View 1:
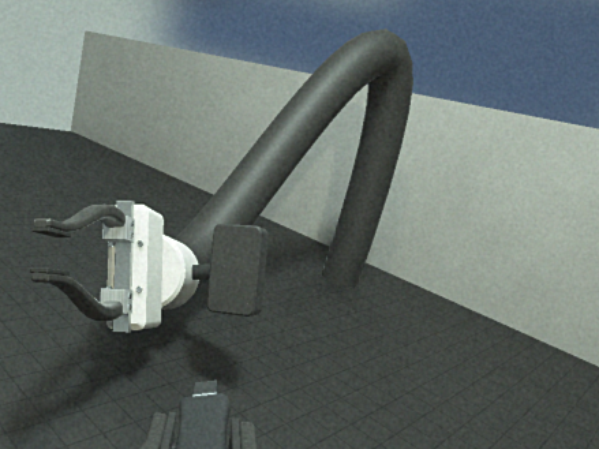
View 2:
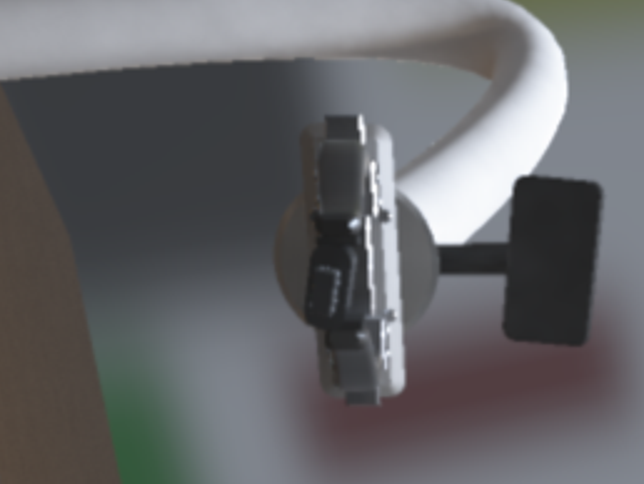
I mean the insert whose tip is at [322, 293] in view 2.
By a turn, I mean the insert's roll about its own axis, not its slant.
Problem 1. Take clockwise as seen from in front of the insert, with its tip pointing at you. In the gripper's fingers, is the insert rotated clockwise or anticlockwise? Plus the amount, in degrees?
clockwise, 12 degrees
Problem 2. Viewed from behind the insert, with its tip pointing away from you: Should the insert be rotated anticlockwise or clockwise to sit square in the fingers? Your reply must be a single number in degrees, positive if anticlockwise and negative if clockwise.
-12
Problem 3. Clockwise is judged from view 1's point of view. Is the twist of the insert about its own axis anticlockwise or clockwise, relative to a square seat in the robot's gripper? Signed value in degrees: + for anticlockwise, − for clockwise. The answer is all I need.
12
